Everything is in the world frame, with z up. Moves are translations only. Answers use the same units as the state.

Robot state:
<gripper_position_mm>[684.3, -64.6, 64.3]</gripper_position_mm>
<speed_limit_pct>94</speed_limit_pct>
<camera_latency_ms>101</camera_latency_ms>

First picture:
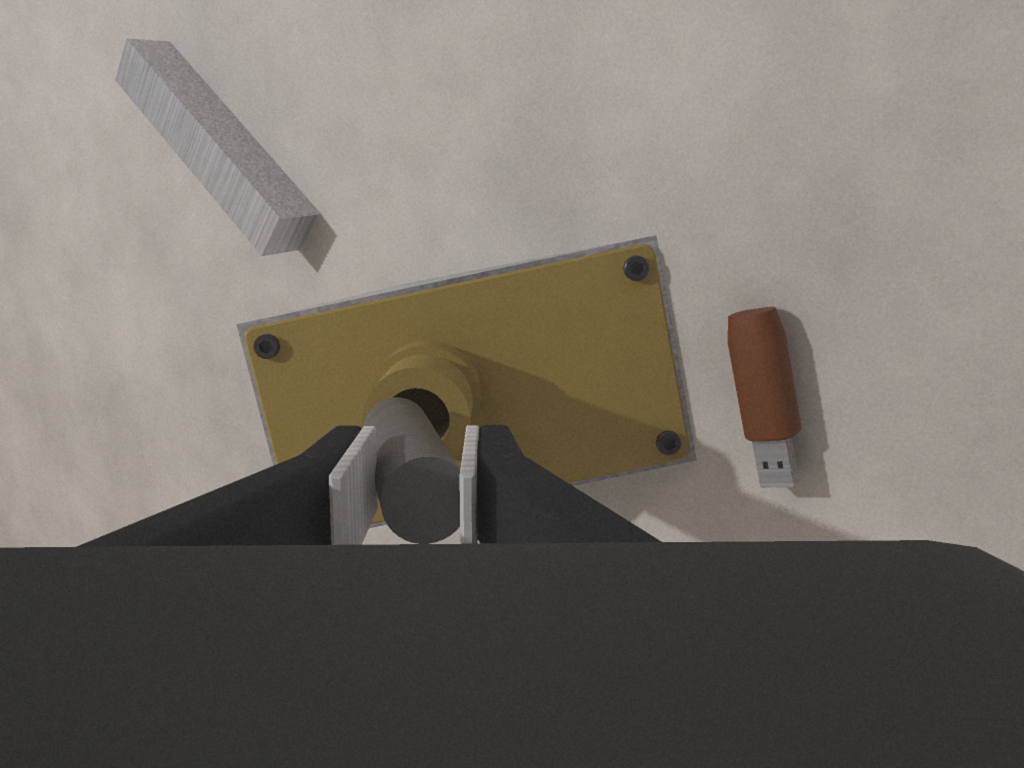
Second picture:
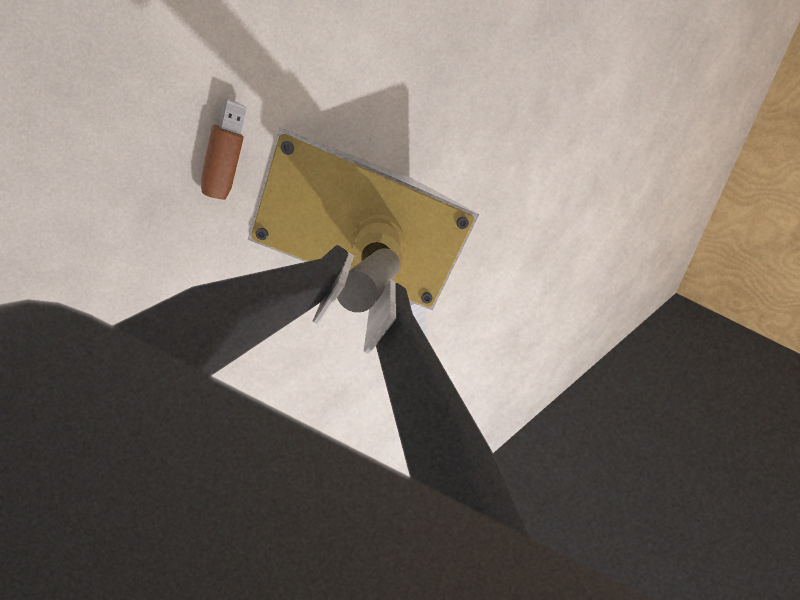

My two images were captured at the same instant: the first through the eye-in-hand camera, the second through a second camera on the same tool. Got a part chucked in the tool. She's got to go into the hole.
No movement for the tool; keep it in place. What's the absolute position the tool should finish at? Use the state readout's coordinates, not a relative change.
[684.3, -64.6, 64.3]
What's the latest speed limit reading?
94%
